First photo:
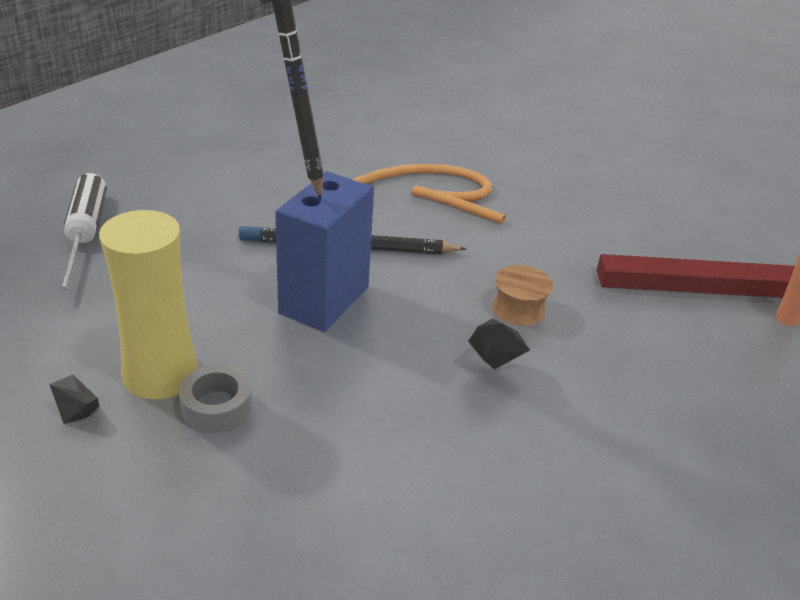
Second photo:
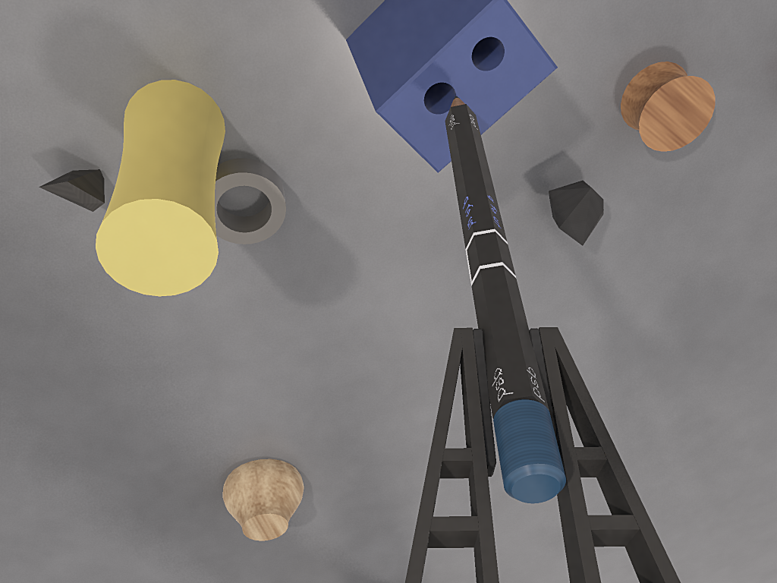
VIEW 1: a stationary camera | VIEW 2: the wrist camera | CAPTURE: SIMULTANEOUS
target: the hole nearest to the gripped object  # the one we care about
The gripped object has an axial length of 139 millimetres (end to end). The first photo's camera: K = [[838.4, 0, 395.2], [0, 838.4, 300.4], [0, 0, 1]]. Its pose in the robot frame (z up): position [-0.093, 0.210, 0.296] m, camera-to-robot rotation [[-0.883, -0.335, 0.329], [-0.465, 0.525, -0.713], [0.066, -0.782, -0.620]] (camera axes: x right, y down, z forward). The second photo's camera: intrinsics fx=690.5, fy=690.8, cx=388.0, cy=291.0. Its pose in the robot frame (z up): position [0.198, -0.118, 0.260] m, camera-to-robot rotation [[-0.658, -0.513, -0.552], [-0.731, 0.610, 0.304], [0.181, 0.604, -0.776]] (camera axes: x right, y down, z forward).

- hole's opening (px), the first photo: (311, 201)
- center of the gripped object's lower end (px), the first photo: (320, 199)
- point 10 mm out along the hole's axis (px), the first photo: (311, 184)
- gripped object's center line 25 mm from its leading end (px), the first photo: (312, 158)
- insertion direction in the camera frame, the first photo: [-0.07, 0.78, 0.62]
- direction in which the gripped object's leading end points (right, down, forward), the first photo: [0.10, 0.74, 0.67]
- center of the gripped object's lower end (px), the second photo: (456, 97)
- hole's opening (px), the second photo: (440, 98)
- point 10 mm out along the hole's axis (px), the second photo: (448, 112)
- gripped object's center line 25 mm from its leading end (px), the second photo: (463, 133)
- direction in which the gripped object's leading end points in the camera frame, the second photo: [0.00, -0.62, 0.79]
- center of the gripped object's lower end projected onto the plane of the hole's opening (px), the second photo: (455, 96)
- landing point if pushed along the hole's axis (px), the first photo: (320, 199)
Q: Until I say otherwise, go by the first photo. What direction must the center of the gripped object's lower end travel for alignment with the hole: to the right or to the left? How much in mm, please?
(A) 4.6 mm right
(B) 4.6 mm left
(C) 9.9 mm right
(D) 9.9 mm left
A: B
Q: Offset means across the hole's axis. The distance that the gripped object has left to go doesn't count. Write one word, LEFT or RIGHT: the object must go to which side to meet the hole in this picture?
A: LEFT
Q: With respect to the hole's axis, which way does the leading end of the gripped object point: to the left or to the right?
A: right
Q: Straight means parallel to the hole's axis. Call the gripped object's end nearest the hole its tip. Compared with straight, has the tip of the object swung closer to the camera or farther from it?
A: farther
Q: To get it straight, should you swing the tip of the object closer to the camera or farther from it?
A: closer
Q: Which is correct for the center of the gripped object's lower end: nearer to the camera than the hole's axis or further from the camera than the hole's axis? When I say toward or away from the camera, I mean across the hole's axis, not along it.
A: further
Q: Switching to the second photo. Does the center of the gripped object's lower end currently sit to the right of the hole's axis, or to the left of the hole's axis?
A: right
